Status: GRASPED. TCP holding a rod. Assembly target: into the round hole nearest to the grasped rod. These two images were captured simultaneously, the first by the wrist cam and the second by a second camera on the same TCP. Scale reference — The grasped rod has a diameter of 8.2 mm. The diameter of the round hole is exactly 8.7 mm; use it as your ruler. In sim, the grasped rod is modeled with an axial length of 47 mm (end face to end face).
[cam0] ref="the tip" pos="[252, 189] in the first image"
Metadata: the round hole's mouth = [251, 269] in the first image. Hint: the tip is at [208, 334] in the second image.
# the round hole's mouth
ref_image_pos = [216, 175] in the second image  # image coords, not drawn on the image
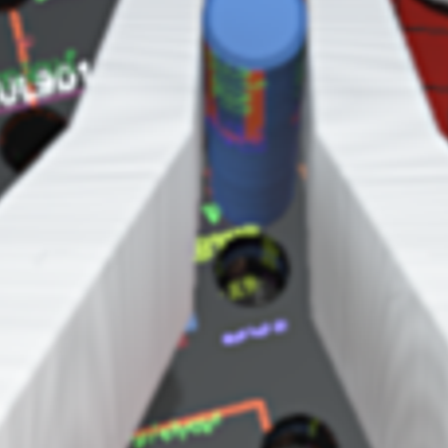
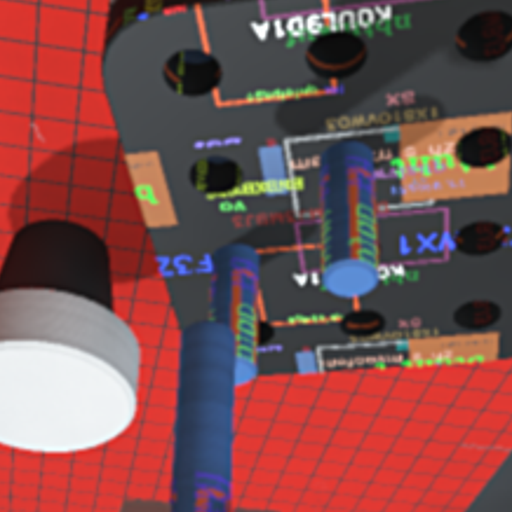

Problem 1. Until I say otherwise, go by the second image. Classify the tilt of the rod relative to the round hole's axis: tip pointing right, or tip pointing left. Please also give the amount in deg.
0 degrees
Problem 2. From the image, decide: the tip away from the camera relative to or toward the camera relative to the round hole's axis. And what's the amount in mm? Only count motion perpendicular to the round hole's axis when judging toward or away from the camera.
0 mm
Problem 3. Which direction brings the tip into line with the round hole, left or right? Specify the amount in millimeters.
0 mm
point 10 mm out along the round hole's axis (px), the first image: [252, 246]
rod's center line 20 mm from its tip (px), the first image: [253, 125]
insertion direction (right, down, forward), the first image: [0.01, 0.47, 0.88]
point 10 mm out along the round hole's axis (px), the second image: [213, 222]
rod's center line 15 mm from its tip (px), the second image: [204, 420]
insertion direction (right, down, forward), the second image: [0.06, -0.85, 0.53]
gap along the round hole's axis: 32 mm
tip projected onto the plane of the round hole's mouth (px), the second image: [216, 176]
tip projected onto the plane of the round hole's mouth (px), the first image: [251, 268]
